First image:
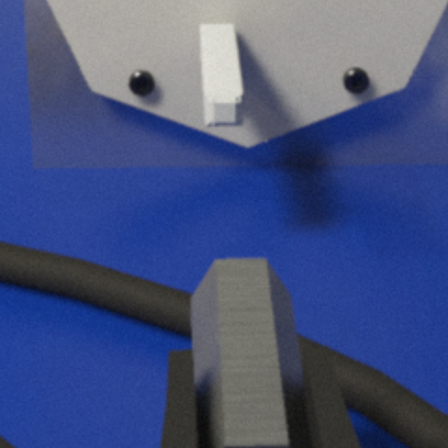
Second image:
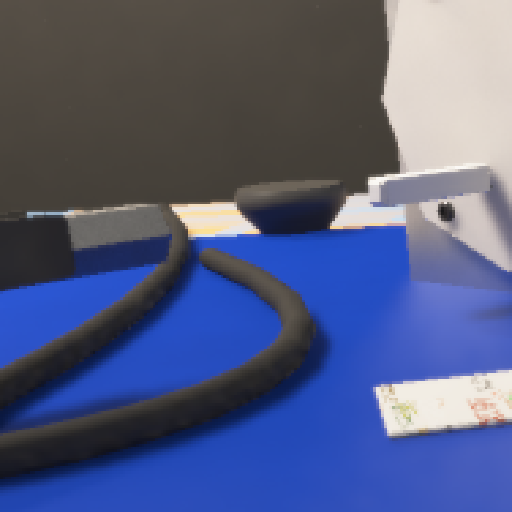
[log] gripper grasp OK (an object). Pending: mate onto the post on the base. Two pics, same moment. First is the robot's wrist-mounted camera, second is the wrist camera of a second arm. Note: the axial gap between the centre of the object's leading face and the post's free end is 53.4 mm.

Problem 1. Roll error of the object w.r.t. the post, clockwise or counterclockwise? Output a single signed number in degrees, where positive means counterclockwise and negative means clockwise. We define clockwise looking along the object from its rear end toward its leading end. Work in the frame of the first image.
1.0
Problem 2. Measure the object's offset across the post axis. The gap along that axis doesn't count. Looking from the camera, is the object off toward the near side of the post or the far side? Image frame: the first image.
Far side
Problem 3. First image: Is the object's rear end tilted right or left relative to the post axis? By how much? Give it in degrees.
left, 0.3°
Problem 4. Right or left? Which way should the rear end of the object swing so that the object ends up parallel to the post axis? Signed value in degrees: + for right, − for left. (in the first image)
0.3
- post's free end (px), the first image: (224, 112)
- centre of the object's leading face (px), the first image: (241, 295)
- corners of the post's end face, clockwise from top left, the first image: (208, 98), (240, 97), (240, 126), (208, 126)
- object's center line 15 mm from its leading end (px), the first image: (246, 364)
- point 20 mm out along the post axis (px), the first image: (229, 167)
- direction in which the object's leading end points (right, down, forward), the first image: [0.01, -0.35, 0.94]
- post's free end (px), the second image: (374, 193)
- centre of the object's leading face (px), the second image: (155, 232)
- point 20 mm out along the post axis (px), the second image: (300, 204)
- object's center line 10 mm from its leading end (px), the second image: (105, 240)
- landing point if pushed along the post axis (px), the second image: (375, 198)
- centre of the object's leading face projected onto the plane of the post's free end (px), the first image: (224, 118)
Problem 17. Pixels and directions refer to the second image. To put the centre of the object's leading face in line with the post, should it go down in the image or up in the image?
up
